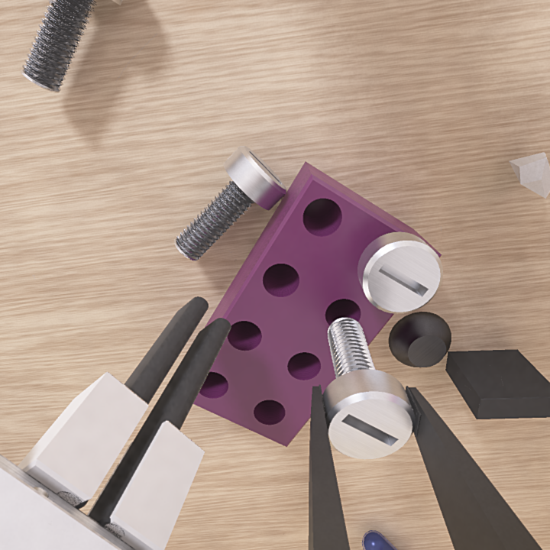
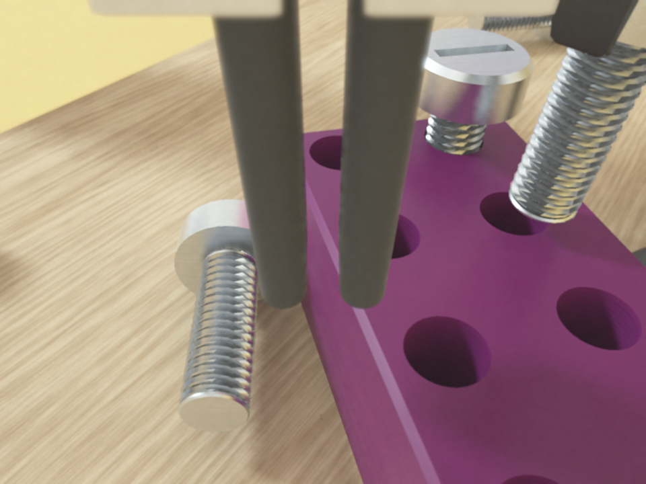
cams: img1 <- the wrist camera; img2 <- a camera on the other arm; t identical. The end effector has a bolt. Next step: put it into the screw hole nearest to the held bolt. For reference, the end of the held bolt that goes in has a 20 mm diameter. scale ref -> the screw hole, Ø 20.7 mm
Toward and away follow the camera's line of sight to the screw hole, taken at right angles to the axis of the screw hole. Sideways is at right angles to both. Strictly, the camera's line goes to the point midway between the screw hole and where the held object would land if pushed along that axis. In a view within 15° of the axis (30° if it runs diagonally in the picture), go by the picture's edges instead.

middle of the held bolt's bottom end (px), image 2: (541, 202)
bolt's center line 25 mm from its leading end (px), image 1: (351, 358)
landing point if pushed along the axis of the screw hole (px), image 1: (342, 324)
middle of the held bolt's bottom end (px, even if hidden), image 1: (344, 331)
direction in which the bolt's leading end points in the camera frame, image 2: [-0.09, 0.70, 0.70]
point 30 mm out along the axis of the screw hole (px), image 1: (351, 342)
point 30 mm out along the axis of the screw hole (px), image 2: (544, 126)
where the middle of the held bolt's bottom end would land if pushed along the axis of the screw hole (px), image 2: (533, 222)
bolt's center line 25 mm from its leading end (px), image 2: (575, 129)
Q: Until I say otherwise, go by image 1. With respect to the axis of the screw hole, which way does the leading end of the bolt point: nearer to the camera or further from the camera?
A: nearer
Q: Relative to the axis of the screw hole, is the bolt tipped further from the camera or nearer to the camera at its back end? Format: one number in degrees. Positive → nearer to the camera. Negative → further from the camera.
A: -3.3
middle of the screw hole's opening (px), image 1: (343, 314)
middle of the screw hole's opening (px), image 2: (514, 212)
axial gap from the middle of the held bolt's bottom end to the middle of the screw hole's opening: 8 mm
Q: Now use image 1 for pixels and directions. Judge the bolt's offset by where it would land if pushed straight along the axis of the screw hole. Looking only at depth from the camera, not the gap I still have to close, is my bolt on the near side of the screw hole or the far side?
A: It's on the far side.
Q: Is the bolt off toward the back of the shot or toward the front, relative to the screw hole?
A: Toward the back
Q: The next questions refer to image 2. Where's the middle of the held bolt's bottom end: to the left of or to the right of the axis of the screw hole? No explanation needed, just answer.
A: right
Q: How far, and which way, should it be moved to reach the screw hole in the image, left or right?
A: 6 mm left
